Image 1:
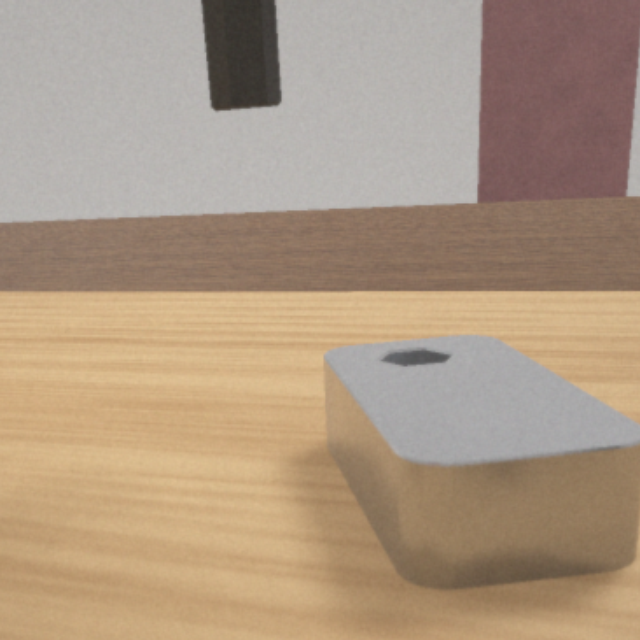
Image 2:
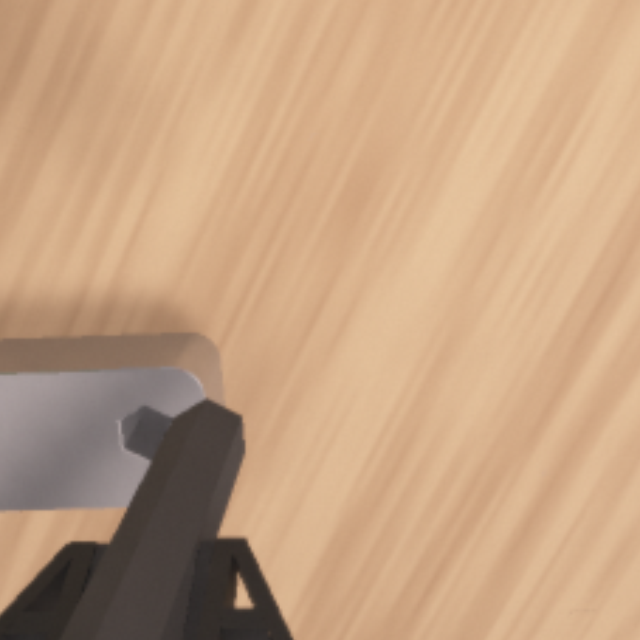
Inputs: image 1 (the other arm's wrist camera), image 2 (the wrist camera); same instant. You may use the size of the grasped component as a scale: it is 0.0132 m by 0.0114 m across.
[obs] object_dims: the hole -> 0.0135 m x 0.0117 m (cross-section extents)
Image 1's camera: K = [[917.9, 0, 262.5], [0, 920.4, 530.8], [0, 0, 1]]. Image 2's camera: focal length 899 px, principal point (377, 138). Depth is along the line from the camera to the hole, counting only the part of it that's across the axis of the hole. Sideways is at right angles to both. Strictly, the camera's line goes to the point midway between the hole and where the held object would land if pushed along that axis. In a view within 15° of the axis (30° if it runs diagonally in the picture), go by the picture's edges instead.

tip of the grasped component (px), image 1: (246, 108)
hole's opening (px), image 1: (415, 356)
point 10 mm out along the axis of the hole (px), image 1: (415, 299)
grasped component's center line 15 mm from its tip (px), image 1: (239, 15)
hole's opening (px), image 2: (147, 434)
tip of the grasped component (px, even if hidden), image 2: (210, 432)
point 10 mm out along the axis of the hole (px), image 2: (134, 460)
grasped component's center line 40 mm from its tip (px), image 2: (138, 605)
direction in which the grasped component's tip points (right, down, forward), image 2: [0.04, -0.21, 0.98]
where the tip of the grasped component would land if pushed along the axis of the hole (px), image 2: (252, 324)
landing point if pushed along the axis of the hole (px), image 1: (262, 339)
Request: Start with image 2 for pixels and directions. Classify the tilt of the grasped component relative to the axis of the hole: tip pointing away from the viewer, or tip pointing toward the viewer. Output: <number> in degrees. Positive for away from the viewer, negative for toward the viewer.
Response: 0
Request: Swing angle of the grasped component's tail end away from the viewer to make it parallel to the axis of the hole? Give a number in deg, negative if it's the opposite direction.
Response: 0
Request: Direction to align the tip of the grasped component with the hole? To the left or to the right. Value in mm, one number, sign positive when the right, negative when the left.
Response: -10.6
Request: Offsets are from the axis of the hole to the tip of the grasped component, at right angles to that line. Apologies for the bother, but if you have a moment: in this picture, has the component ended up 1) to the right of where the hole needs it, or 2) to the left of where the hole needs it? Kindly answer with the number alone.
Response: 1
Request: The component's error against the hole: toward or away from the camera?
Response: Toward
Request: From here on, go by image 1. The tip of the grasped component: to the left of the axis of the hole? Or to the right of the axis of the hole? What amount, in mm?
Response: left, 29.0 mm
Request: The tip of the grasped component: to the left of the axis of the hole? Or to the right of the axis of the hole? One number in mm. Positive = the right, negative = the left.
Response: -29.0
